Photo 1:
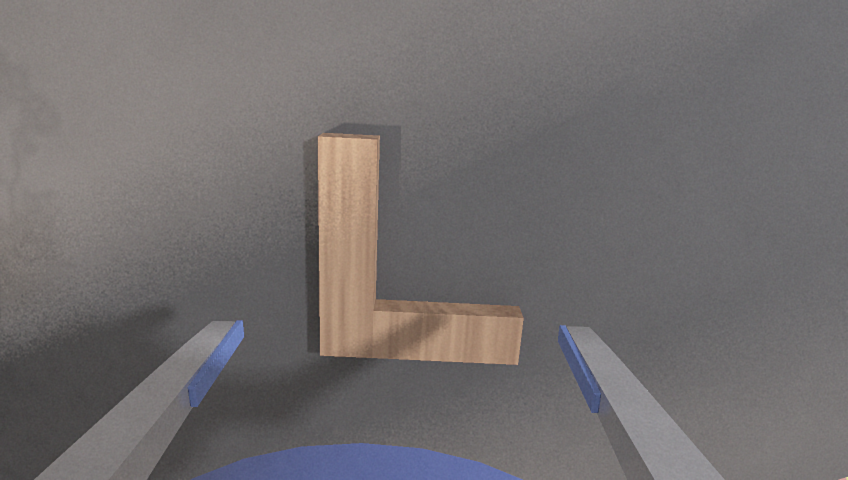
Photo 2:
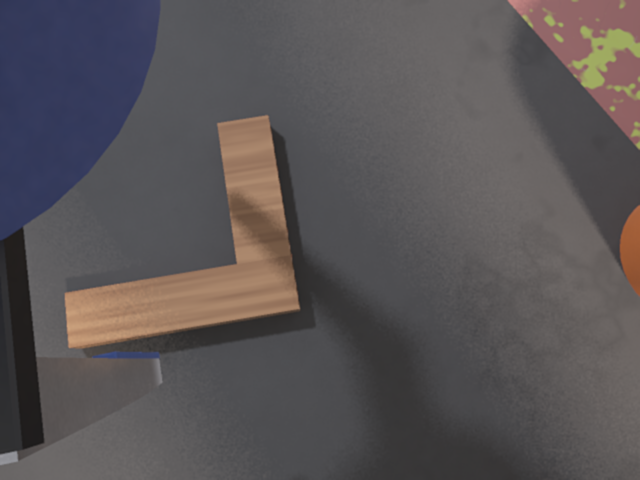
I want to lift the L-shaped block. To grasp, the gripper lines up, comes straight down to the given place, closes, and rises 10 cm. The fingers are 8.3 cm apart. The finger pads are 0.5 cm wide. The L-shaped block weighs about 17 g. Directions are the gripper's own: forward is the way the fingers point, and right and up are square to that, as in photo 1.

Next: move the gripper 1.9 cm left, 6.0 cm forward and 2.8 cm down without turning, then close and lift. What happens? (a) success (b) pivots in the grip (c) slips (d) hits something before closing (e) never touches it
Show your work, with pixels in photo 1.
Open fingertips: [252, 319] and [467, 322]
Their height above the table: 0.3 cm
Way in: a finger hits the L-shaped block at [471, 335].
Answer: d

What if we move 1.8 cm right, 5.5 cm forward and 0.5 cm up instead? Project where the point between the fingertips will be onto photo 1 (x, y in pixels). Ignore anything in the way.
[458, 245]

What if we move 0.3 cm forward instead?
[401, 324]
